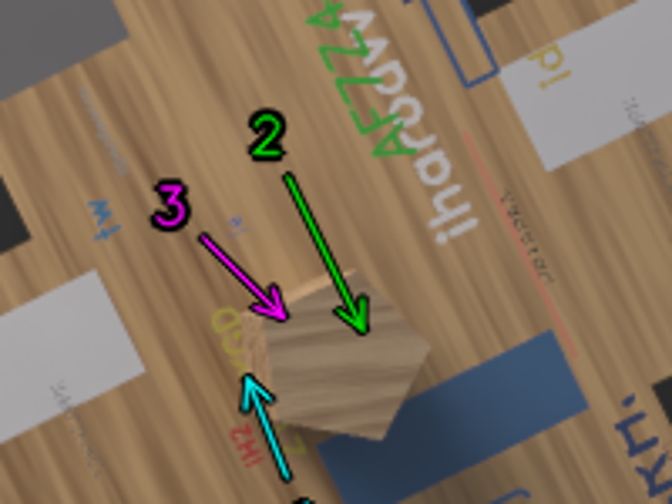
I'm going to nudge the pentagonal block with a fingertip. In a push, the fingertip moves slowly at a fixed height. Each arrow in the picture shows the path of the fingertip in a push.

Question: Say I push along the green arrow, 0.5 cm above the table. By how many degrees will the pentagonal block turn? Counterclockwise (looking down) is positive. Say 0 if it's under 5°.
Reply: -39
